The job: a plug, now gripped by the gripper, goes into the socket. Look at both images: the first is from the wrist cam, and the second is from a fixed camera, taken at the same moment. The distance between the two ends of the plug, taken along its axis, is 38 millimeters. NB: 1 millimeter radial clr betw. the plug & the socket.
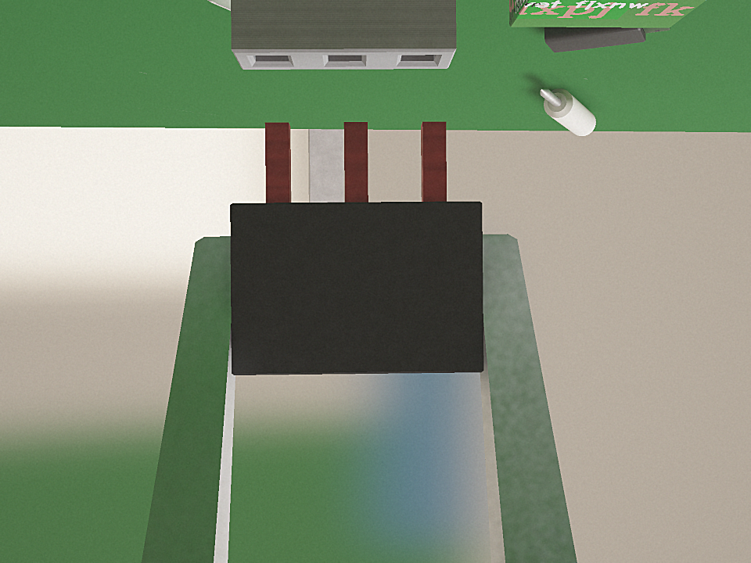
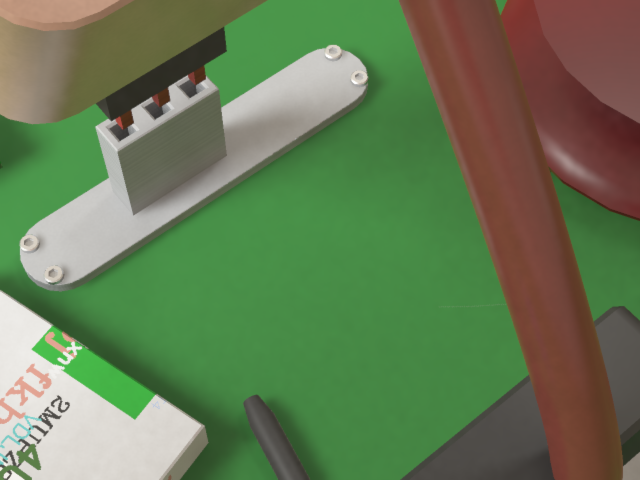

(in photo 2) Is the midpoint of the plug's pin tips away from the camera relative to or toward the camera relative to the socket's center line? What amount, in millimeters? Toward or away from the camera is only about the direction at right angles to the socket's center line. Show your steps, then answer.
Photo 2: leading end at [161, 100], socket at [157, 106]
Photo 1: leading end at [355, 124], socket at [344, 61]
Let g be the gap along the axis, d the offset away from photo 2's camera, and s the offset to the right in photo 2
s ≈ 1.4 mm
In photo 2 it looks 1.6 mm out along the axis: 0.6 g + 0.8 d = 1.6
In photo 1 it looks 9.4 mm out along the axis: 0.97 g + 0.23 d - 0.11 s = 9.4
Solving: g = 11.4 mm, d = -6.6 mm
Answer: Toward, 6.6 mm
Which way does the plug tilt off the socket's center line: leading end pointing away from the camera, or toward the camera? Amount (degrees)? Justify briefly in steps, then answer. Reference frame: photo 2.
Leading end at [161, 100]
10 mm back along its center line: [157, 77]
If it were straight, that would be at [157, 77]
The difference has a component of 0.0 px away from the camera
At about 2.97 px/mm, that's 0.0 / 2.97 = 0.0 mm
Its rear end leans asin(0.0 / 10) = 0° that way
Answer: 0 deg
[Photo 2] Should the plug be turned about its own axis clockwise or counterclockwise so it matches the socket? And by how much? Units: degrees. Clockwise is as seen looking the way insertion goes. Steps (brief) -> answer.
Across its leading end, its midline runs from [119, 125] to [202, 75]
Matched to the socket, that would run from [119, 125] to [202, 75]
So it's rolled about 0°
Answer: 0 deg
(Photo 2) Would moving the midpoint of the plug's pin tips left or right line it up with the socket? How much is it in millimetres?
Left, 1.4 mm
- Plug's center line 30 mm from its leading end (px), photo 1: [357, 318]
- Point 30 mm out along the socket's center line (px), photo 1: [346, 245]
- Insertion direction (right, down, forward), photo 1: [-0.01, -1.00, 0.00]
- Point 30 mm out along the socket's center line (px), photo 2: [144, 38]
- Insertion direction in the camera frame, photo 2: [0.00, 0.50, 0.86]
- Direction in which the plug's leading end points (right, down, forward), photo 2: [0.00, 0.50, 0.86]
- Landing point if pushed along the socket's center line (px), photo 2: [166, 124]
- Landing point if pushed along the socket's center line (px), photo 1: [355, 49]
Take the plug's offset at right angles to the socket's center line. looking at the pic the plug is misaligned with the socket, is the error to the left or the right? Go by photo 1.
to the right
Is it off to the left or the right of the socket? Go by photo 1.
right
